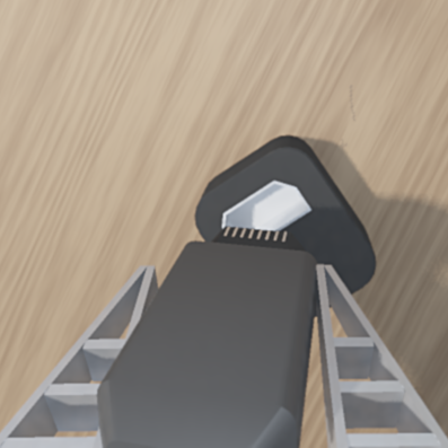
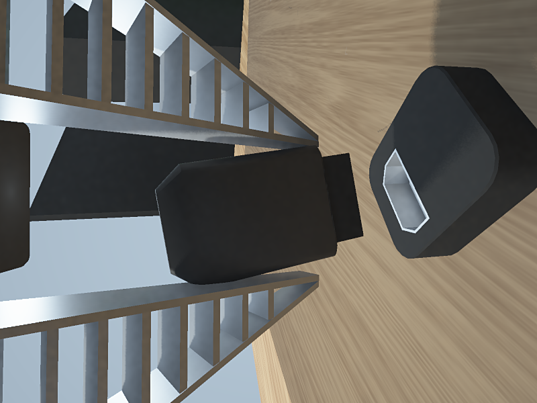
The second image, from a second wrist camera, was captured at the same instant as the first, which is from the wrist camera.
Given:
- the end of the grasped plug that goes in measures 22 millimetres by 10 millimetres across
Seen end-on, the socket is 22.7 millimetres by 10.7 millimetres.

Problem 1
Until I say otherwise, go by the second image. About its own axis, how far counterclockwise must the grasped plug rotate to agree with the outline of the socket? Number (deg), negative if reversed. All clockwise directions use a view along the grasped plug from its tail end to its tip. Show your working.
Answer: Across its tip, its midline runs from (340, 155) to (354, 235)
Matched to the socket, that would run from (330, 165) to (365, 229)
So it's rolled about 34° clockwise
Final answer: +34

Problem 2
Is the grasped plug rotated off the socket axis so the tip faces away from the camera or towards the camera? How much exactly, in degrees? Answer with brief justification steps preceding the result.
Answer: If it were straight, the grasped plug would be seen about 65° from end-on
It's seen about 60° from end-on
Its tail end leans 65 - 60 = 5° towards the camera, so its tip points away from the camera
Final answer: Away, 5 degrees

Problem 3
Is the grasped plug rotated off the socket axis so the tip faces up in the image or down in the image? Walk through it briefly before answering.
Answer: Tip at (347, 195)
30 mm back along its center line: (241, 215)
If it were straight, that would be at (237, 199)
The difference has a component of 16.4 px down in the image
At about 3.99 px/mm, that's 16.4 / 3.99 = 4.1 mm
Its tail end leans asin(4.1 / 30) = 8° that way, so its tip points up in the image
Final answer: Up
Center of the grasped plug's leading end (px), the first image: (257, 248)
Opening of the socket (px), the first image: (261, 215)
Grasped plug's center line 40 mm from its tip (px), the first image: (200, 413)
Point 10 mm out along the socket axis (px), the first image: (258, 233)
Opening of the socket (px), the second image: (401, 194)
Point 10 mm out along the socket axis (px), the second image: (369, 195)
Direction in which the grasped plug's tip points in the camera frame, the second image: [0.94, -0.17, 0.31]
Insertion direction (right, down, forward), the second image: [0.98, -0.04, 0.21]
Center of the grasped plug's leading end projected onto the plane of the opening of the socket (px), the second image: (401, 193)
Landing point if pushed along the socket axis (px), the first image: (262, 216)
